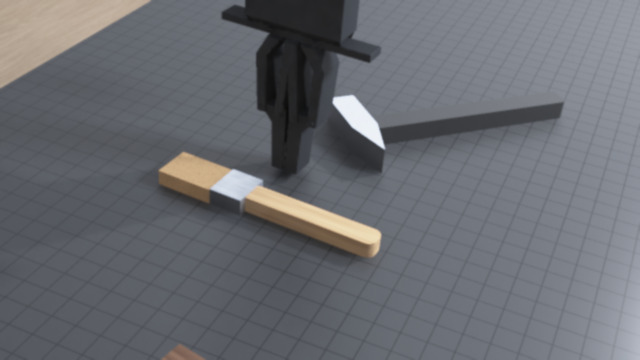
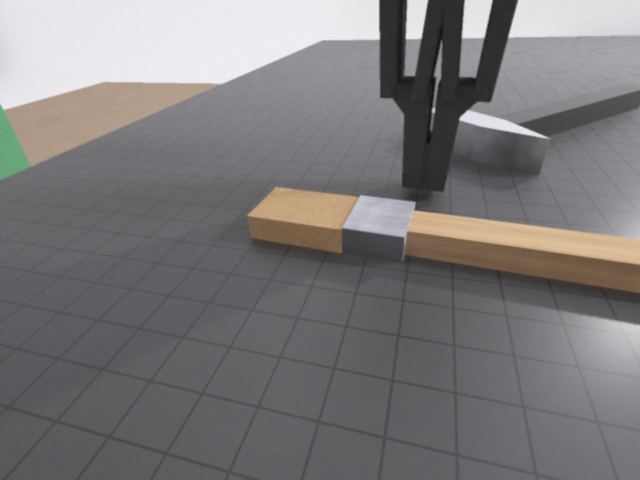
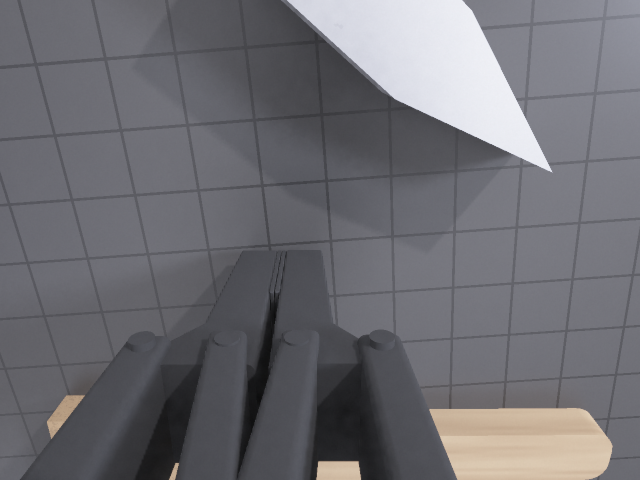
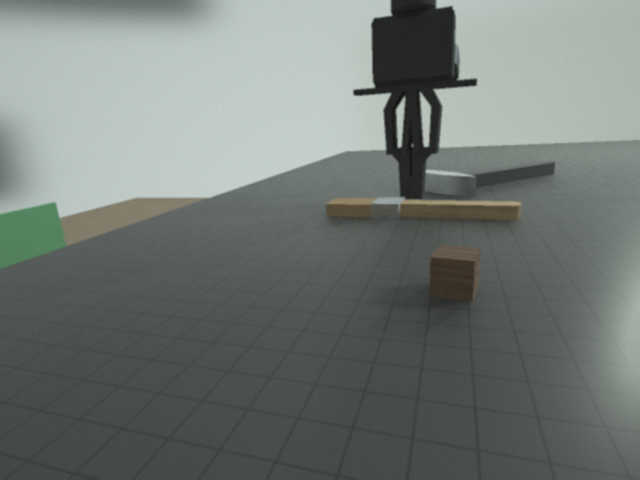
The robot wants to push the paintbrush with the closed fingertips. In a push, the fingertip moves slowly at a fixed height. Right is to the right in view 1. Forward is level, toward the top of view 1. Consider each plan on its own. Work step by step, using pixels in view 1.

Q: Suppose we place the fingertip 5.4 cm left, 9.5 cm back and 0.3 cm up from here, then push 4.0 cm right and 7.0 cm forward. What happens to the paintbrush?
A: Center of mass: [257, 200]
Path: [207, 232] to [271, 178]
Looking along the push, its line passes 0.5 cm left of the center of mass.
Pushing on the left turns it clockwise.
Answer: It slides, and turns clockwise by about 30° (seen from above).

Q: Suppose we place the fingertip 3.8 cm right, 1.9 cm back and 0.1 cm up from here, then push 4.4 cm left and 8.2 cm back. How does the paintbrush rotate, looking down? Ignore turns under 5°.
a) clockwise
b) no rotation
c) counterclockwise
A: Center of mass: [257, 200]
Path: [339, 179] to [278, 243]
Looking along the push, its line passes 3.8 cm left of the center of mass.
Pushing on the left turns it clockwise.
Answer: a

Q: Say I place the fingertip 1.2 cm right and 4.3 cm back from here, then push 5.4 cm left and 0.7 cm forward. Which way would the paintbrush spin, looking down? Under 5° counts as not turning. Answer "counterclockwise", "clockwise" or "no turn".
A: Center of mass: [257, 200]
Path: [304, 197] to [231, 187]
Looking along the push, its line passes 1.3 cm right of the center of mass.
Pushing on the right turns it counterclockwise.
Answer: counterclockwise

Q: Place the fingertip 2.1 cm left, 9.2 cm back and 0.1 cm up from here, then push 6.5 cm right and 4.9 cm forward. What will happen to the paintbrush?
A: Center of mass: [257, 200]
Path: [256, 234] to [348, 198]
Looking along the push, its line passes 3.3 cm right of the center of mass.
Pushing on the right turns it counterclockwise.
Answer: It slides, and turns counterclockwise by about 35° (seen from above).

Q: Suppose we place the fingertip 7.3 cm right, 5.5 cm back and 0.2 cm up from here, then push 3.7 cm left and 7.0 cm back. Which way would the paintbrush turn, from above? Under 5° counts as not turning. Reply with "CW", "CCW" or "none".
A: Center of mass: [257, 200]
Path: [388, 209] to [339, 269]
Looking along the push, its line passes 8.6 cm left of the center of mass.
Pushing on the left turns it clockwise.
Answer: CW

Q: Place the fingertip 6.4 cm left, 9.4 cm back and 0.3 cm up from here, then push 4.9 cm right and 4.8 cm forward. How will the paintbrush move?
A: Center of mass: [257, 200]
Path: [192, 228] to [268, 192]
Looking along the push, its line passes 0.1 cm right of the center of mass.
That leaves almost no lever to turn it.
Answer: It slides along with almost no turn.

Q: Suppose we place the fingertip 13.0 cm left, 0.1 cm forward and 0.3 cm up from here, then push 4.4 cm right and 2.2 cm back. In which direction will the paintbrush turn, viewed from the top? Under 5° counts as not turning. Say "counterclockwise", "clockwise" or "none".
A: Center of mass: [257, 200]
Path: [121, 149] to [175, 168]
The line of the push goes through the center of mass.
That leaves almost no lever to turn it.
Answer: none

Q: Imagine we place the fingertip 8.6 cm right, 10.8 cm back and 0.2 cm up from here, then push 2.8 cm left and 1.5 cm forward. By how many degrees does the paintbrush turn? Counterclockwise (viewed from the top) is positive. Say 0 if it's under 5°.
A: Center of mass: [257, 200]
Path: [413, 256] to [371, 240]
Looking along the push, its line passes 0.2 cm right of the center of mass.
That leaves almost no lever to turn it.
Answer: 0
